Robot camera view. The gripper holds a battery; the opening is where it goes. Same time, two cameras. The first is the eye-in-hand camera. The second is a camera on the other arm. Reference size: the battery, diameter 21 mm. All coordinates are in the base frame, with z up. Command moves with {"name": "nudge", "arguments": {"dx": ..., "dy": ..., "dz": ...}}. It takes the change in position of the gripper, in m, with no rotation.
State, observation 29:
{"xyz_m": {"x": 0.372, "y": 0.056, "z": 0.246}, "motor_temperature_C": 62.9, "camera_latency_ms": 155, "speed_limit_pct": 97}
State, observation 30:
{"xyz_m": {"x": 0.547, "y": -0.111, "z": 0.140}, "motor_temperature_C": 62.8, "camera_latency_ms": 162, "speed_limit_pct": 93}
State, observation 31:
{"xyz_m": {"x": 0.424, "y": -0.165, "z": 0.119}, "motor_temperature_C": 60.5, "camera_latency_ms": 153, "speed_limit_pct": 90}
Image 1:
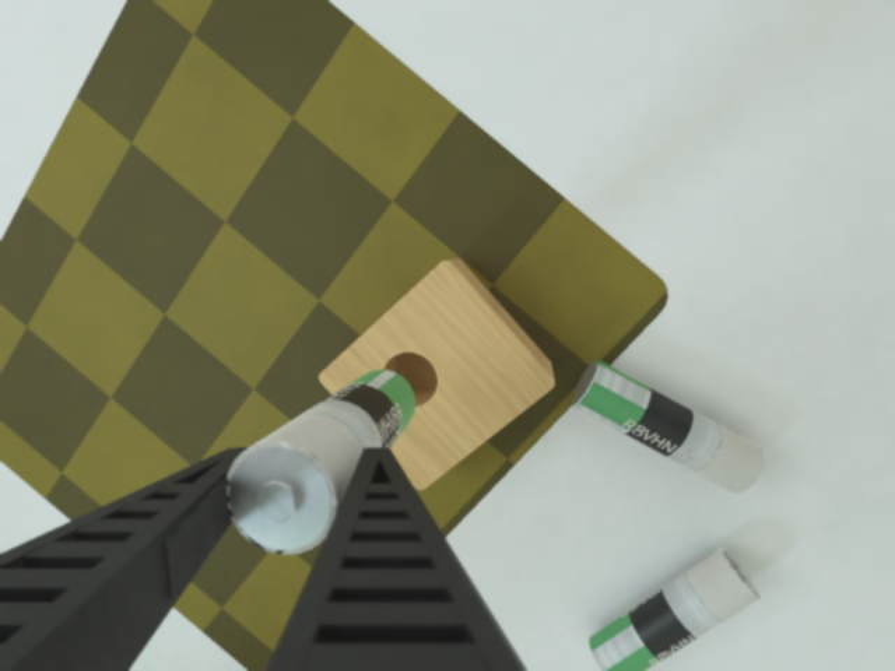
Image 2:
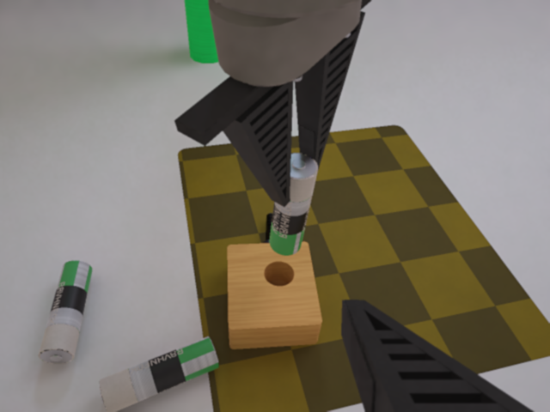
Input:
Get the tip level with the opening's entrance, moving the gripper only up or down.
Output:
{"name": "nudge", "arguments": {"dx": 0.000, "dy": 0.000, "dz": -0.037}}
